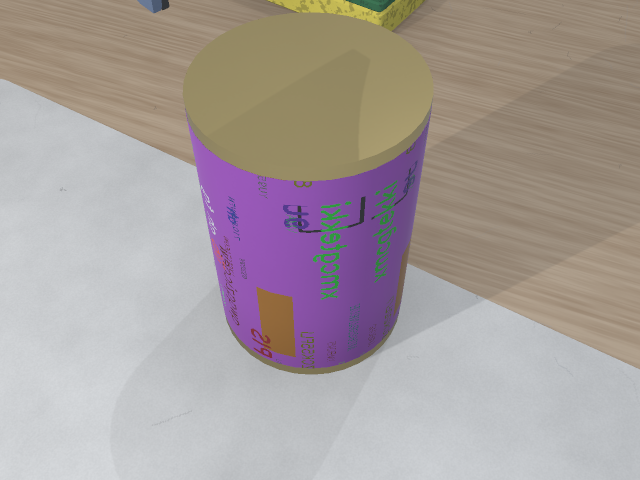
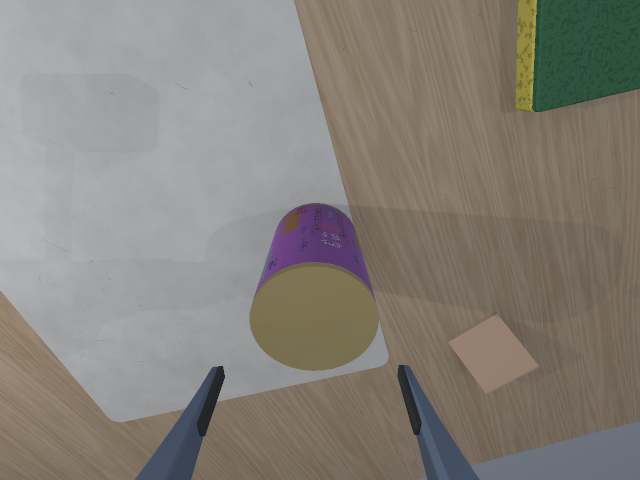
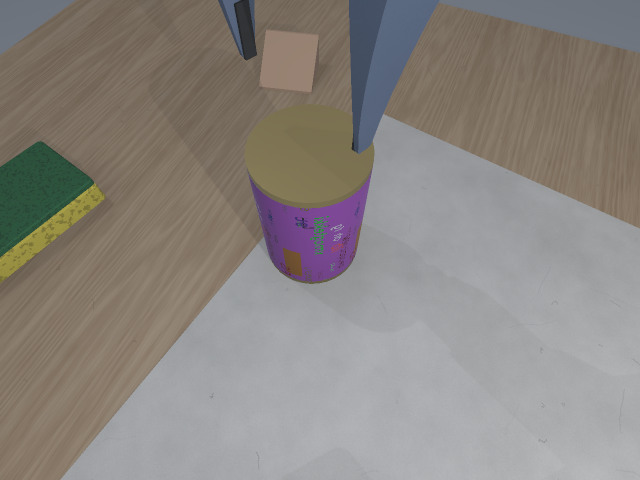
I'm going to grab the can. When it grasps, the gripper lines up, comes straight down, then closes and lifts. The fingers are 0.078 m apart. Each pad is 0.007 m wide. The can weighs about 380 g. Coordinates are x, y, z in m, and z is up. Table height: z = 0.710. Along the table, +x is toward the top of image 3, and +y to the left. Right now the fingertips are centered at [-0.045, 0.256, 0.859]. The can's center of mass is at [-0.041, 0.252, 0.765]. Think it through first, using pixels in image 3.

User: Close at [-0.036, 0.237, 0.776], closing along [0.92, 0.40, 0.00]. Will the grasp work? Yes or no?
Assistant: Open fingertips: [311, 148] and [359, 234]
Their height above the table: 0.066 m
Way in: clear.
The fingers overlap it by 0.044 m from their tips.
Width at the pads: 0.068 m
Once gripped, the pads press on it about 20° from head-on.
Weight: about 380 g
Center of mass: [311, 204], 0.016 m horizontally from the middle of where it's gripped
The pads can hold that.
Answer: Yes
